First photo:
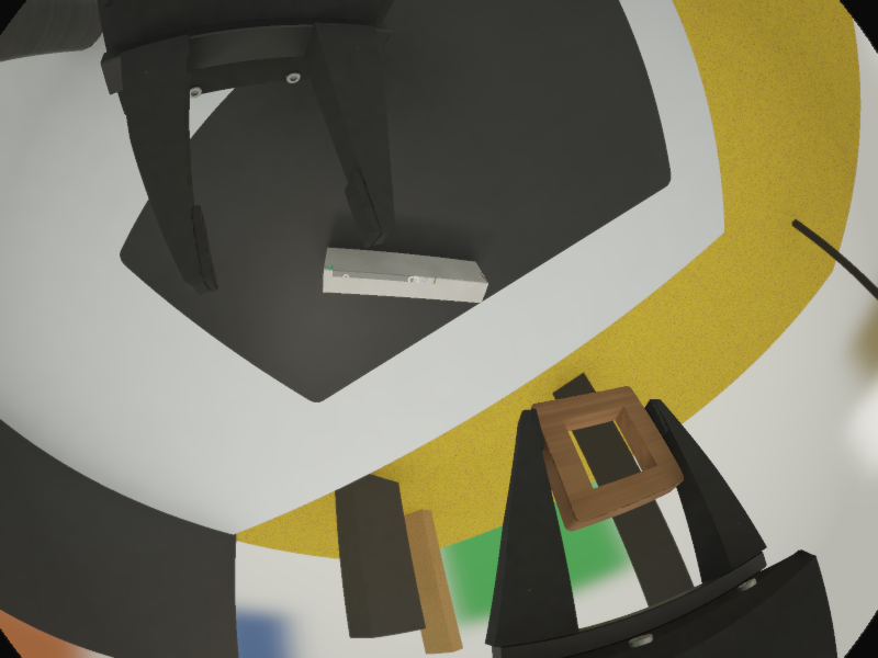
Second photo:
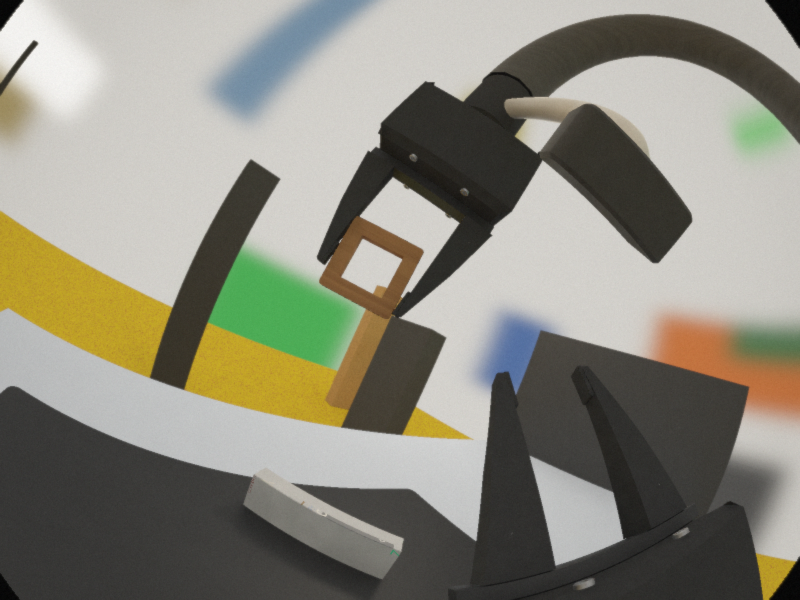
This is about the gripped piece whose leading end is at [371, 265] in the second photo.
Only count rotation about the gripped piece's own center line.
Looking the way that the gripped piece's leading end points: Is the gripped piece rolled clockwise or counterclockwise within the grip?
clockwise
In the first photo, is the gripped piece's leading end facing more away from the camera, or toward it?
toward
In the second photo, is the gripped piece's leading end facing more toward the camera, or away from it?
toward
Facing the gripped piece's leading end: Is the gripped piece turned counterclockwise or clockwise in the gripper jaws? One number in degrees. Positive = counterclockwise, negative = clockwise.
7.7
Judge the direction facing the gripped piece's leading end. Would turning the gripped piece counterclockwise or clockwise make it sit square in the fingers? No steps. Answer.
clockwise
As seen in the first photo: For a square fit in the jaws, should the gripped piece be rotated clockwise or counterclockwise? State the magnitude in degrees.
7.7° clockwise
